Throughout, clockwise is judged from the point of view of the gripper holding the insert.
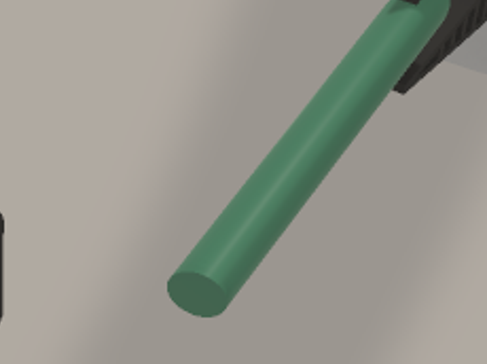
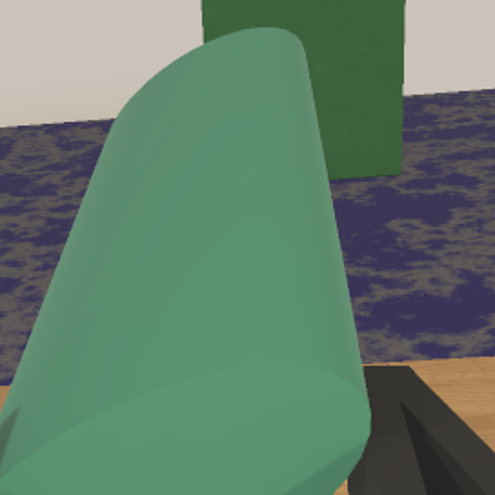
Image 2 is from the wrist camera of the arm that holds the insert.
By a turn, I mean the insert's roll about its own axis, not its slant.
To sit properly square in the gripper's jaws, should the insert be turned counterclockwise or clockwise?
clockwise
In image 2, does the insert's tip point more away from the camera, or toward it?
away
